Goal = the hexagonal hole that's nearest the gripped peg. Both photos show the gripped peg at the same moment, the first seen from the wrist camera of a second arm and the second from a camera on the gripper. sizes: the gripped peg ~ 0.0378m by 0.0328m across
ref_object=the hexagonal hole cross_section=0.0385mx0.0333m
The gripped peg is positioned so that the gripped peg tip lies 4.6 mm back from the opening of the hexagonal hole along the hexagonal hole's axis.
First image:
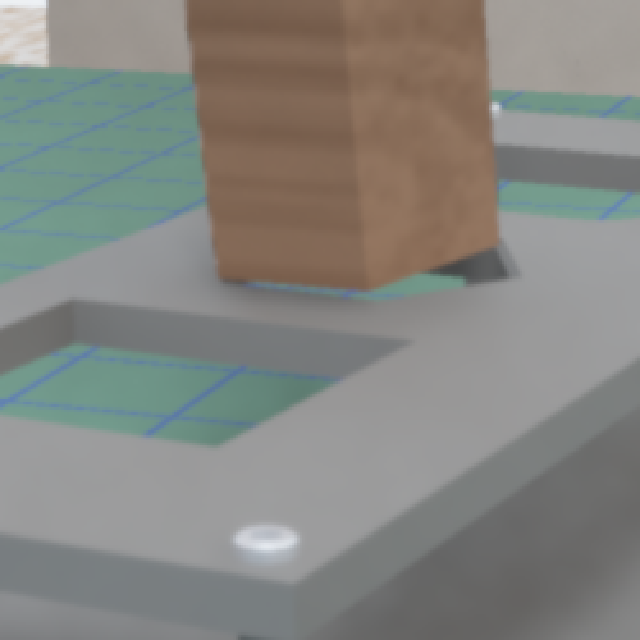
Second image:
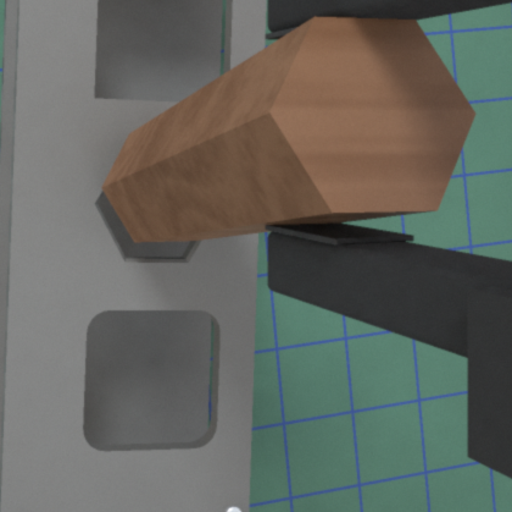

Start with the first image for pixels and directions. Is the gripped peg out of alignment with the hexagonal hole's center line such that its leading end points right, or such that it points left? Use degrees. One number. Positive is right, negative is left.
5
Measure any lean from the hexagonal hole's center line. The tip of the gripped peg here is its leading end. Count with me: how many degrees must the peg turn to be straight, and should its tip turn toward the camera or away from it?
9 degrees, toward the camera.
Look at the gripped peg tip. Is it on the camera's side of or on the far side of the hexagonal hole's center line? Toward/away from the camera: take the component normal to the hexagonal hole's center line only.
camera's side
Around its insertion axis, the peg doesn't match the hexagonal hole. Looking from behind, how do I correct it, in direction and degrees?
Clockwise by 2°
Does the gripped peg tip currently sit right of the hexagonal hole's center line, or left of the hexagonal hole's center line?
left
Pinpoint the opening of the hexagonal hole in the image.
[367, 259]
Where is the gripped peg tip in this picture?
[350, 232]
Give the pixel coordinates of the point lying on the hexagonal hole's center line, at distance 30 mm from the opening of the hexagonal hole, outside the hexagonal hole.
[367, 7]
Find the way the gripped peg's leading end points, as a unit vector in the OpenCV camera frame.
[0.09, 0.87, 0.49]
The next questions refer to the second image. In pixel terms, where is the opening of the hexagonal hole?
[158, 205]
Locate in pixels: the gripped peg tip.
[161, 187]
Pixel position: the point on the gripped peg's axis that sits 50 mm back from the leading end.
[226, 164]
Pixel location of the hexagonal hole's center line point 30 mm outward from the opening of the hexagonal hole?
[192, 214]
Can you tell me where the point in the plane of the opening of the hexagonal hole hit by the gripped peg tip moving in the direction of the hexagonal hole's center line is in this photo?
[157, 186]
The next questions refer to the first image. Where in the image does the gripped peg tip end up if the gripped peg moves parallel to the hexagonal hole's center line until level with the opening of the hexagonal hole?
[350, 270]
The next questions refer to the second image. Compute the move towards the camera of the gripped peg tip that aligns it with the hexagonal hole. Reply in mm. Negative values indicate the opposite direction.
-1.9
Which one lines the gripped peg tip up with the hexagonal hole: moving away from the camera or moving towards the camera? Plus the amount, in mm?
away, 1.9 mm
